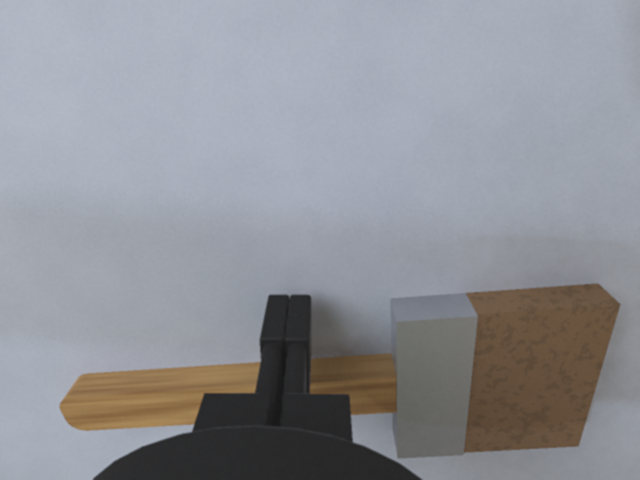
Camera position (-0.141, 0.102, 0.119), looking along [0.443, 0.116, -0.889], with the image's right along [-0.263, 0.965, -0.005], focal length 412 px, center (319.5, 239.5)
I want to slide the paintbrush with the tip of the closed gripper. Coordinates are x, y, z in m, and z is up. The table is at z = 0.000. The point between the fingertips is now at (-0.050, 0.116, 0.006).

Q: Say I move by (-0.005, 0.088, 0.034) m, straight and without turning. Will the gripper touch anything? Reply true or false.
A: false
